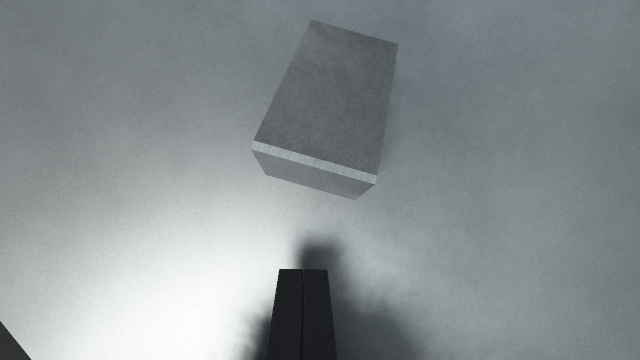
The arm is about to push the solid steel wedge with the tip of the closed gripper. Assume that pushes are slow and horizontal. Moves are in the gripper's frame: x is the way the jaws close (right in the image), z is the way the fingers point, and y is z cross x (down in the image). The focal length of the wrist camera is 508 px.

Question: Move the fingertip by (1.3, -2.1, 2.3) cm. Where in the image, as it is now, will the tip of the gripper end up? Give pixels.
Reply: (353, 178)

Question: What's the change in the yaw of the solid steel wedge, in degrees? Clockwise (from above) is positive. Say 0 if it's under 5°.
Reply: -18

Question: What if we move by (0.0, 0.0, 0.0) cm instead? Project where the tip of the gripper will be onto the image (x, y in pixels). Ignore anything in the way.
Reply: (302, 294)

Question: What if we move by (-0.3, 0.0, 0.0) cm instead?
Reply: (290, 295)
